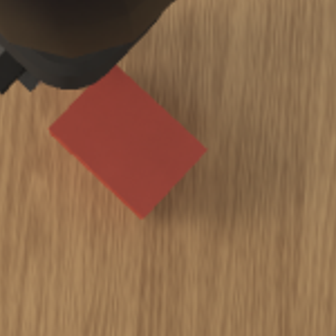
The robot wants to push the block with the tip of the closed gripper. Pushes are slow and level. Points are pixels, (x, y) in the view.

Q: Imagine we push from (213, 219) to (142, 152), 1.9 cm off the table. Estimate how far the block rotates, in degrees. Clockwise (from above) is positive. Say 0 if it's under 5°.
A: 0
